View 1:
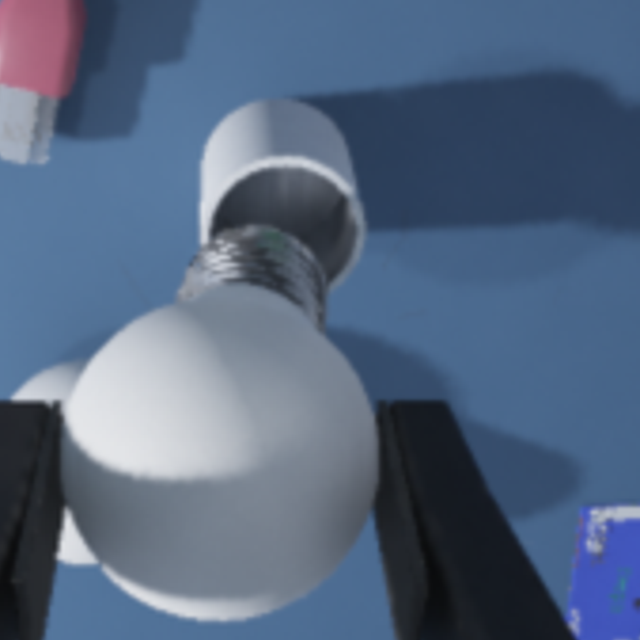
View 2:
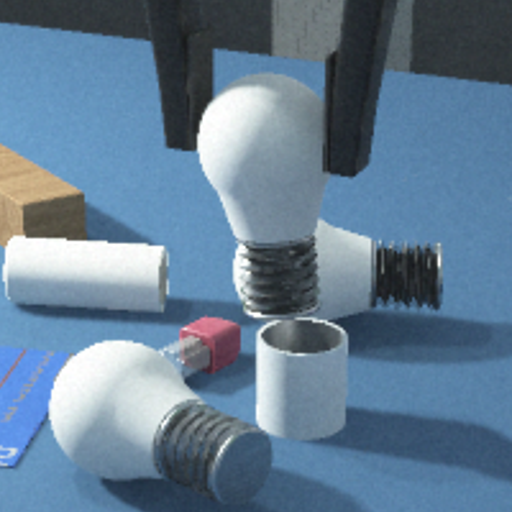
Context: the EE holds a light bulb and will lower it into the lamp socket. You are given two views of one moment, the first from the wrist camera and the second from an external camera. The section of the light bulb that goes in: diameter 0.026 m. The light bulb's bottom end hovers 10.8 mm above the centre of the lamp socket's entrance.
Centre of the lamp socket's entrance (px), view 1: [282, 234]
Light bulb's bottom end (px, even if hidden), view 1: [256, 290]
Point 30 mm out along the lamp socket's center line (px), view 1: [291, 316]
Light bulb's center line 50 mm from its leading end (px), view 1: [222, 441]
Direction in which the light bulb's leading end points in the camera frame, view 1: [0.12, -0.46, 0.88]
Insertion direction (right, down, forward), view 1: [0.00, -0.51, 0.86]
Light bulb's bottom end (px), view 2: [282, 309]
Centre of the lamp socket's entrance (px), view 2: [302, 336]
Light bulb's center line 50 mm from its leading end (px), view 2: [269, 156]
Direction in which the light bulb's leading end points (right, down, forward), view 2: [0.04, 0.90, 0.44]
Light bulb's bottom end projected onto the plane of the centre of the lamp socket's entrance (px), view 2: [281, 340]
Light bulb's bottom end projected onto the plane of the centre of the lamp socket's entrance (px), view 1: [254, 262]
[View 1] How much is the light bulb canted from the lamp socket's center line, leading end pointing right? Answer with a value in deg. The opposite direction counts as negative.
7
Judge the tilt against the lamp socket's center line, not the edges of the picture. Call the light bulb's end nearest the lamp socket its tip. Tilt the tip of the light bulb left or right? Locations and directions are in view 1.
Left
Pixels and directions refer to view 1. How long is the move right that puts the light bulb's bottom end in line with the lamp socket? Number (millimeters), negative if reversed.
5.5
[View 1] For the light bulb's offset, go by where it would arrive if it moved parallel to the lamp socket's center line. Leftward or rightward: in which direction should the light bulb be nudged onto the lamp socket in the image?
Rightward
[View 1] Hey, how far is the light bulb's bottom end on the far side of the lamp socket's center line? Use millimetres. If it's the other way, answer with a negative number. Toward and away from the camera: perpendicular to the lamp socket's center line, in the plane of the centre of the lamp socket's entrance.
5.1
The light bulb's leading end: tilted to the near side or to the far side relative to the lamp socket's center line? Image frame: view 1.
Far side
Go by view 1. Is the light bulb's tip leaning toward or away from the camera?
It's leaning away from the camera.
